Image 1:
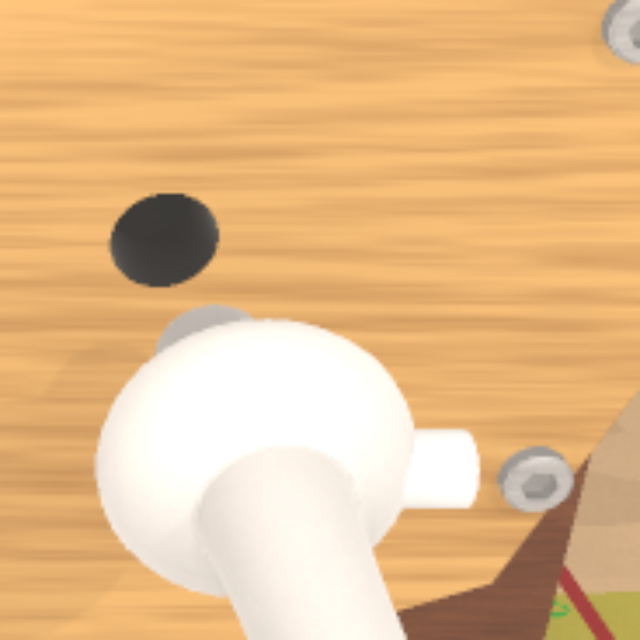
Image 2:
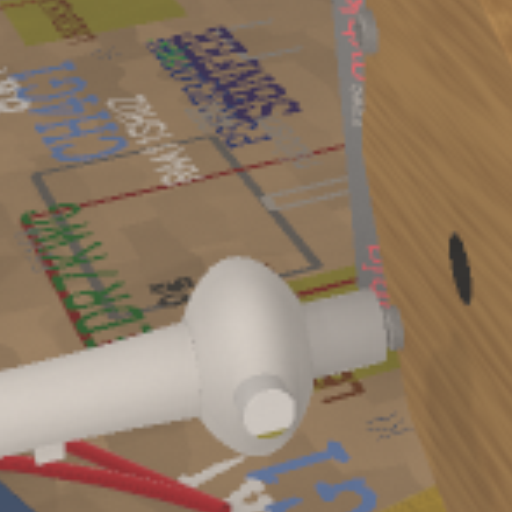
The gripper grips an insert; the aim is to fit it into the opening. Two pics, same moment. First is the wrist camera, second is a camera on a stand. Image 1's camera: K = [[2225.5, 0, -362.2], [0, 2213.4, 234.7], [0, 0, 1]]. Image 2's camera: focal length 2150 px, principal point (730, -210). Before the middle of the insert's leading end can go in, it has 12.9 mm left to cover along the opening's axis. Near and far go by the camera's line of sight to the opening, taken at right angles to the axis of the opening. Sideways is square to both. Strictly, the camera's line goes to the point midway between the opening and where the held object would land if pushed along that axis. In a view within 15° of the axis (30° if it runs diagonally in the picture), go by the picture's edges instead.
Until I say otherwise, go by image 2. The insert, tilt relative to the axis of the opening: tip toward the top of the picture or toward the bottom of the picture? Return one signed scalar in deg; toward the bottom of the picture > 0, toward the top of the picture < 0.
0
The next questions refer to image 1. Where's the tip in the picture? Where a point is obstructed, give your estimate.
(209, 350)
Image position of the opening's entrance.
(164, 240)
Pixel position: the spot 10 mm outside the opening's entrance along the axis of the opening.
(185, 293)
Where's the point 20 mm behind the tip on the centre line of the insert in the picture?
(260, 475)
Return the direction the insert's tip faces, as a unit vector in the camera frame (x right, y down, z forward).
[0.02, -0.48, 0.88]
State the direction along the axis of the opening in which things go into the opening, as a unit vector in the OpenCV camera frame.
[0.01, -0.48, 0.88]
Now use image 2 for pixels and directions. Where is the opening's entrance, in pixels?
(460, 268)
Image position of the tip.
(377, 324)
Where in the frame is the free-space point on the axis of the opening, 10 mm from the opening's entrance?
(391, 284)
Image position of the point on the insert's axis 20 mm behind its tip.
(231, 359)
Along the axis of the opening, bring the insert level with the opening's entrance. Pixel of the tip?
(467, 303)
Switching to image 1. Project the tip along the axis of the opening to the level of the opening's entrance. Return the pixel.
(181, 280)
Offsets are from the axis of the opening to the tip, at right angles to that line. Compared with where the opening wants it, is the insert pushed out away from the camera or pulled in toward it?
Pushed out
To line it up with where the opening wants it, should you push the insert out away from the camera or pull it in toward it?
Pull in
